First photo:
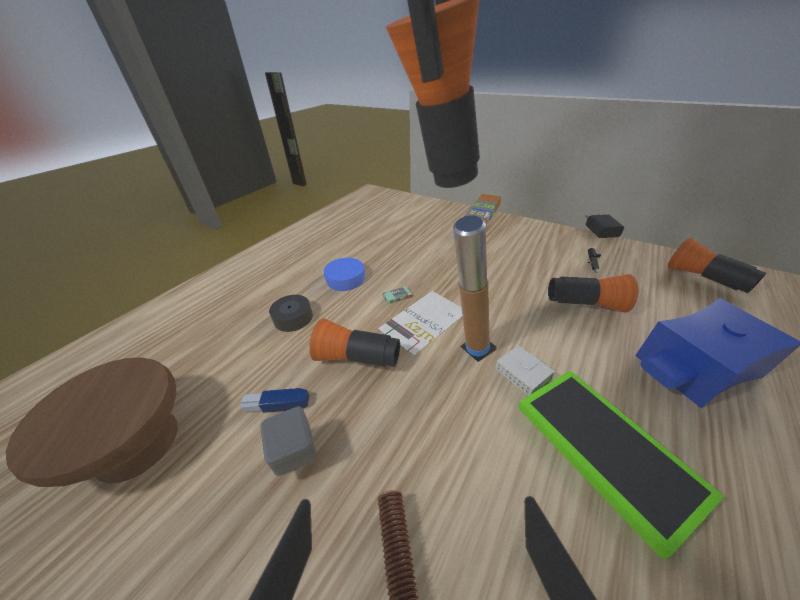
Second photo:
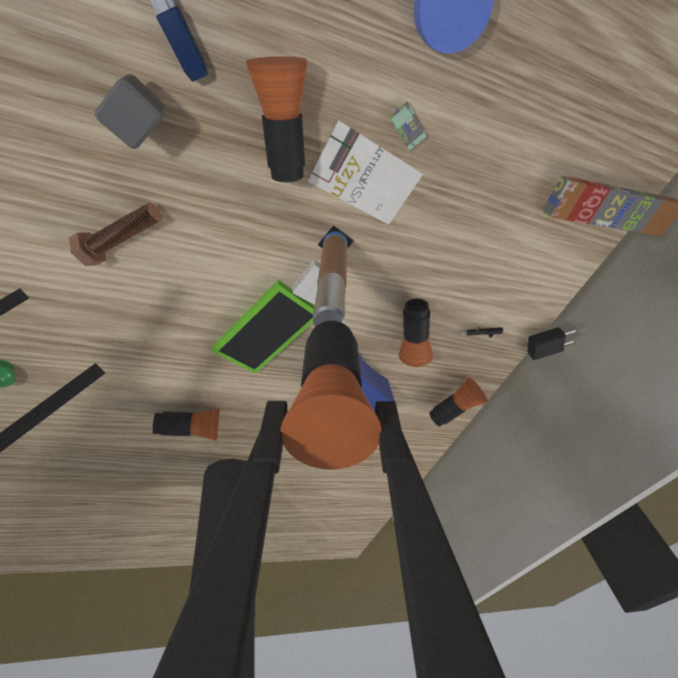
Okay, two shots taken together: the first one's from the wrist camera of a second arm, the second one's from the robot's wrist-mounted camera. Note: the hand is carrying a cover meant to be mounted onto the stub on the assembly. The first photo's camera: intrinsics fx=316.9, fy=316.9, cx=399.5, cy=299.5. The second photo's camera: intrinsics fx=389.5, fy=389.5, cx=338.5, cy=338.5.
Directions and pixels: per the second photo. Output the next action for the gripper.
Tilt the cover's rear end 3.4° to the far side, pivoting on its leading end. Move the cover 2.7 mm left and 6.1 mm to the far side. Then push it straight on.
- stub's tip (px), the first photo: [469, 223]
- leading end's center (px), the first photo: [455, 177]
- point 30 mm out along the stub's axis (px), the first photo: [465, 178]
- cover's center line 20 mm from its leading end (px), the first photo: [450, 140]
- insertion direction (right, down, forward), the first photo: [0.22, 0.66, 0.72]
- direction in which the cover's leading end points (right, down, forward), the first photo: [0.26, 0.68, 0.68]
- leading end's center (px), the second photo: [331, 340]
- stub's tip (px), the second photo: [328, 321]
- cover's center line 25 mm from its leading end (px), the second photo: [331, 365]
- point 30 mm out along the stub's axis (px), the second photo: [326, 349]
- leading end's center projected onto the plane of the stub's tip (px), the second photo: [333, 313]
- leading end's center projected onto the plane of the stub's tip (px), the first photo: [460, 220]
